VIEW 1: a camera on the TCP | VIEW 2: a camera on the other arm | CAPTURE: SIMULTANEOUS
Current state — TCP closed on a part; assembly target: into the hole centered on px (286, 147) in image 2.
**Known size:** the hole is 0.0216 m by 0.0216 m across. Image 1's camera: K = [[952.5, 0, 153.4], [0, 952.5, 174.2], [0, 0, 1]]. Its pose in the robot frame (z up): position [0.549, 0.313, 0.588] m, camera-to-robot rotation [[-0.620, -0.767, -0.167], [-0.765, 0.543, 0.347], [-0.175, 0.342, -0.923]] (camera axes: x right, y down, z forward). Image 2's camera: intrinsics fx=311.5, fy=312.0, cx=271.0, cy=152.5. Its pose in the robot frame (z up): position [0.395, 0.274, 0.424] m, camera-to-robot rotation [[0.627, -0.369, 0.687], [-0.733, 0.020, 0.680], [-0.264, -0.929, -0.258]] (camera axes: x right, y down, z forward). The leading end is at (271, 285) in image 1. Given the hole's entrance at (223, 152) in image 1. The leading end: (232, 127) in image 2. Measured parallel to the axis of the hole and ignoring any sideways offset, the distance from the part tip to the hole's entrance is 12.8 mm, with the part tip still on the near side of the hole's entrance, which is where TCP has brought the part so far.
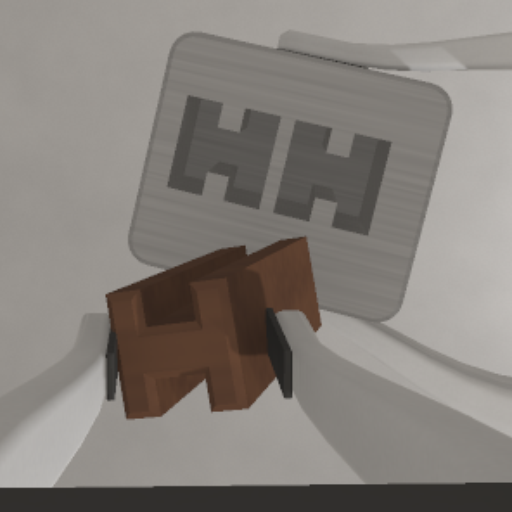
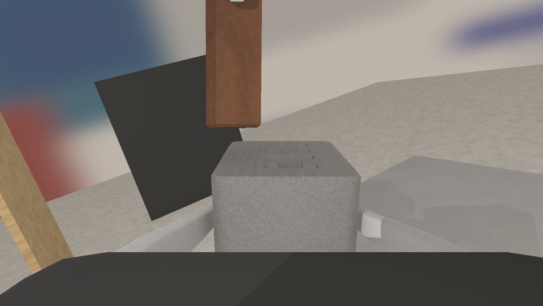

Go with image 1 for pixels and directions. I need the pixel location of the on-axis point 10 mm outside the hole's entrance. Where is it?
(219, 155)

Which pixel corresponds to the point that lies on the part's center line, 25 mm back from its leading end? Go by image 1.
(244, 304)

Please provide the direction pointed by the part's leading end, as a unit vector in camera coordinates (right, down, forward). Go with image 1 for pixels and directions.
[0.32, -0.03, 0.95]

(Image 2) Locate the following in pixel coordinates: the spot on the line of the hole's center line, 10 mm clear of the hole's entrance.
(287, 127)

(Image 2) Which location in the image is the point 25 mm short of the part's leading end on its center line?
(232, 68)

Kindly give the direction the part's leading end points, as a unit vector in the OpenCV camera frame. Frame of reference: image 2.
[-0.01, 1.00, 0.06]

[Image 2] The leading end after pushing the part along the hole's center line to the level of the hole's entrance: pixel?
(233, 156)

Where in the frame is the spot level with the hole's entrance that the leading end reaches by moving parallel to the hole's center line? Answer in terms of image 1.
(272, 274)

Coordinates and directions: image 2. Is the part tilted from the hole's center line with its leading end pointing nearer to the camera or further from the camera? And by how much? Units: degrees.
11° nearer

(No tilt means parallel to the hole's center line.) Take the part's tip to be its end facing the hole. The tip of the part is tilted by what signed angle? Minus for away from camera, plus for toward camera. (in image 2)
+11°

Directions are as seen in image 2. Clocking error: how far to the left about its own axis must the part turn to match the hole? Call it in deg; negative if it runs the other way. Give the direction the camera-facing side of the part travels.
24

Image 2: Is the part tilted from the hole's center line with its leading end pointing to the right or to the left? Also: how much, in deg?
1° left

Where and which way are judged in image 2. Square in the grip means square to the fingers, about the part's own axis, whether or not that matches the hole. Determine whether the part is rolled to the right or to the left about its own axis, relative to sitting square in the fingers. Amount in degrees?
9° right

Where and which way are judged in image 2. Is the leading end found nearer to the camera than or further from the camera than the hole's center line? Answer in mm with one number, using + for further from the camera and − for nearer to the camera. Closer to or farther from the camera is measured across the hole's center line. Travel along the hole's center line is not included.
-16.5

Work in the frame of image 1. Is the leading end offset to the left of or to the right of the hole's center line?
Right
